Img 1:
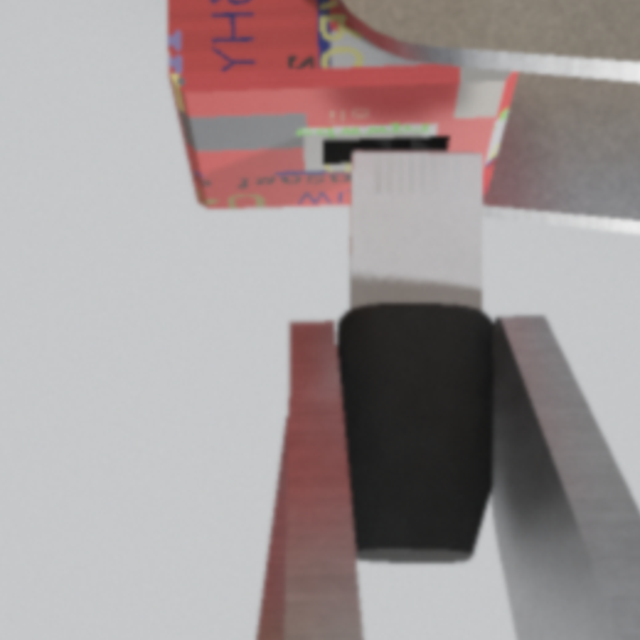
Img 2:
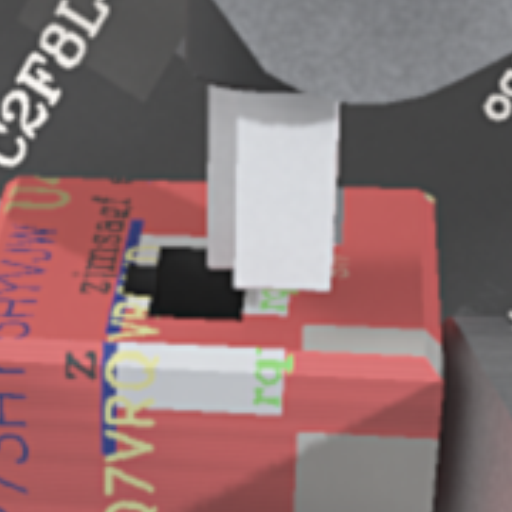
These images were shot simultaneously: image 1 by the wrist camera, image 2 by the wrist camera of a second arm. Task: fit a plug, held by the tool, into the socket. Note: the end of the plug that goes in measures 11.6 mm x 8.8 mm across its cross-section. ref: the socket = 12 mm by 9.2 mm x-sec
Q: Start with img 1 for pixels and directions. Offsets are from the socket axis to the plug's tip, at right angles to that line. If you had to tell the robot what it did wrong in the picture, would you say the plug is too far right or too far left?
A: I'd say it's too far right.
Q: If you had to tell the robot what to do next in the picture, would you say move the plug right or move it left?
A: I'd say move it left.
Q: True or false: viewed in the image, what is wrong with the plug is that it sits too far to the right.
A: True
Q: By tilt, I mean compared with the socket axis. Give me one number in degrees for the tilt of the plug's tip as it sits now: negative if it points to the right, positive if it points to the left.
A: -2°
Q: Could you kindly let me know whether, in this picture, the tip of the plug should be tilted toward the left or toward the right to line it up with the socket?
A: The tip should be tilted toward the left.
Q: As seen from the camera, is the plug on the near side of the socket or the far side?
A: near
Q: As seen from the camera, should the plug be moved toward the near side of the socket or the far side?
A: far
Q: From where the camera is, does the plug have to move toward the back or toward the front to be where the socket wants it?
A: back
